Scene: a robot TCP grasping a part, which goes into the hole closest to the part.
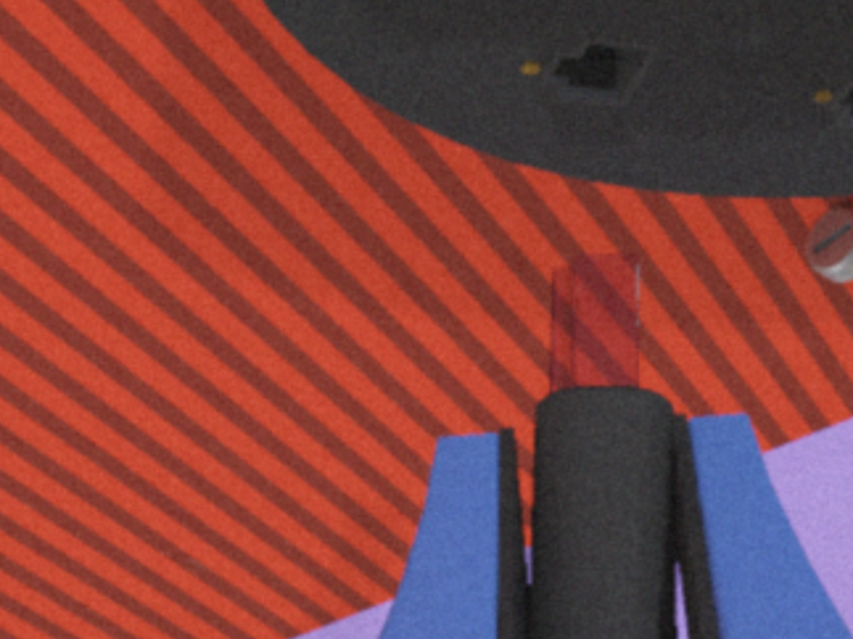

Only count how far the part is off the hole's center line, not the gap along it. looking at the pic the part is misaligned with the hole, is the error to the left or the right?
to the left
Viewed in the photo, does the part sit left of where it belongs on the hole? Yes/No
Yes
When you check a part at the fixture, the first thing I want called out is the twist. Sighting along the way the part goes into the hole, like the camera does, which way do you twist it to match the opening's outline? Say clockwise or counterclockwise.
clockwise
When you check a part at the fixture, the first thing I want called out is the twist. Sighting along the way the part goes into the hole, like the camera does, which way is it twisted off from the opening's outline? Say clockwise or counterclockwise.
counterclockwise
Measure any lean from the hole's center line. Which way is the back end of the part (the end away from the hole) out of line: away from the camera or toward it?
Toward it
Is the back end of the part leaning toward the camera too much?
Yes
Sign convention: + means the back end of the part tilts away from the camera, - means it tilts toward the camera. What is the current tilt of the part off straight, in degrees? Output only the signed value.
-2
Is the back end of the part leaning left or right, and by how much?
Left, 4°
